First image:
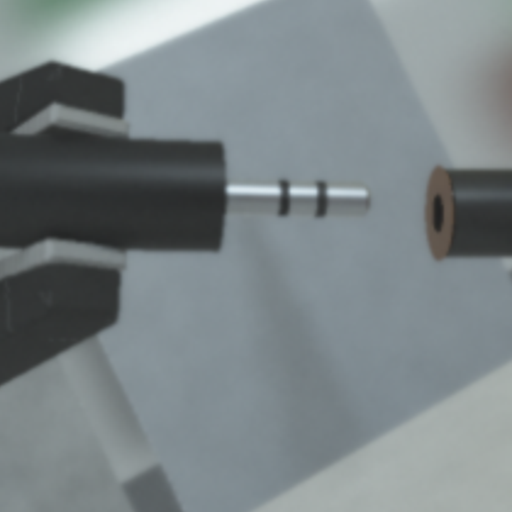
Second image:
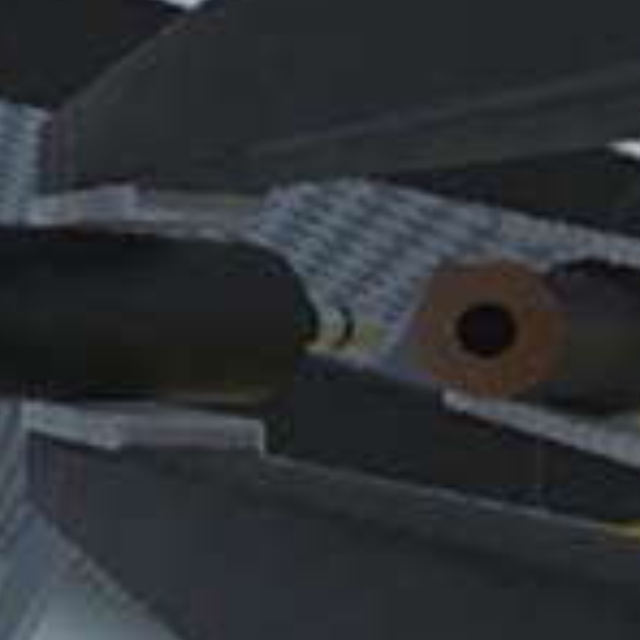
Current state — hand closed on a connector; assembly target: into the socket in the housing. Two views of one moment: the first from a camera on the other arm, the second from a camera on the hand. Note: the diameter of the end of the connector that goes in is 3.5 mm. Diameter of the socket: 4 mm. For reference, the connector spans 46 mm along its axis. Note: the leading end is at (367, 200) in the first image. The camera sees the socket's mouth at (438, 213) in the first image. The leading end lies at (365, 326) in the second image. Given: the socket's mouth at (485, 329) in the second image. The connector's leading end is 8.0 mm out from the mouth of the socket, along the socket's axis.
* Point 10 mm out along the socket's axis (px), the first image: (339, 213)
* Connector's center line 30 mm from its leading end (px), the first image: (42, 192)
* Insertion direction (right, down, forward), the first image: [1.00, 0.00, 0.07]
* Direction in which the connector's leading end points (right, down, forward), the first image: [0.99, 0.02, 0.14]
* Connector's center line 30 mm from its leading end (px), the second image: (65, 314)
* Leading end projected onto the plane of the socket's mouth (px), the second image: (423, 330)
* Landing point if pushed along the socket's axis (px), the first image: (450, 200)

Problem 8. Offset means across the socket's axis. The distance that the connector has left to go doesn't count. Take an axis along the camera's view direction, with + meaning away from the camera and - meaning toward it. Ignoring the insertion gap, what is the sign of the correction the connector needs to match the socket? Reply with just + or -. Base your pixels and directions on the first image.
+

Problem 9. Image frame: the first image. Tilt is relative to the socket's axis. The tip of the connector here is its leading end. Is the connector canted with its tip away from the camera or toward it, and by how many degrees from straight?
Tip away from the camera, 3.9°

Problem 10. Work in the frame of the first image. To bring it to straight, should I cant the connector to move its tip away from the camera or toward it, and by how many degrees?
Tip toward the camera, 3.9°

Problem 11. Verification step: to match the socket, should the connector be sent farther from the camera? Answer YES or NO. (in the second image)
NO

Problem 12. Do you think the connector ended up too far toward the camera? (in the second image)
No
